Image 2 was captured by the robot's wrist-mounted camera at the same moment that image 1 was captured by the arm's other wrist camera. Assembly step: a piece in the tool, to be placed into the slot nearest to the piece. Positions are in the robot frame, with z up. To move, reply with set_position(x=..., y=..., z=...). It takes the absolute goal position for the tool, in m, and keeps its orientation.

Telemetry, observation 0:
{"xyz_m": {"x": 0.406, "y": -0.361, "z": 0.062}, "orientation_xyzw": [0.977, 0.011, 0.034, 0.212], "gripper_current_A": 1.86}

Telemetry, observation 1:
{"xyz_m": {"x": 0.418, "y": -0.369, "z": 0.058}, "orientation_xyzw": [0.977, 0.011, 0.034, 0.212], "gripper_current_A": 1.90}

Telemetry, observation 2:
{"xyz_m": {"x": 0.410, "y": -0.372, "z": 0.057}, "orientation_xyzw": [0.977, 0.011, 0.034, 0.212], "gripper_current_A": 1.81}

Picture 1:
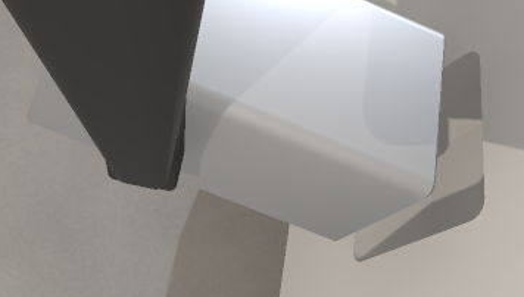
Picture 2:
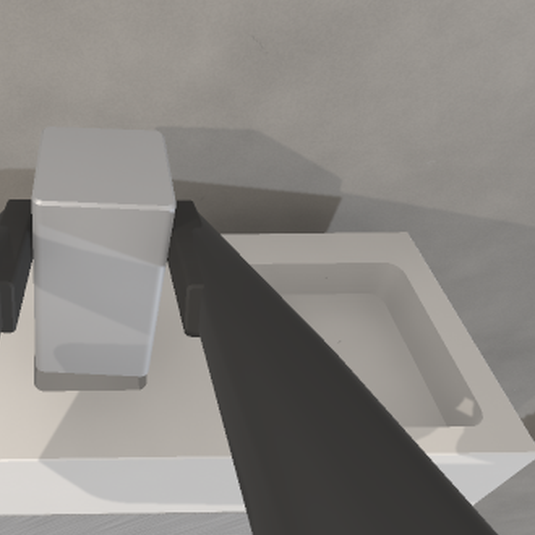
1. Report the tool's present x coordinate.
0.410 m
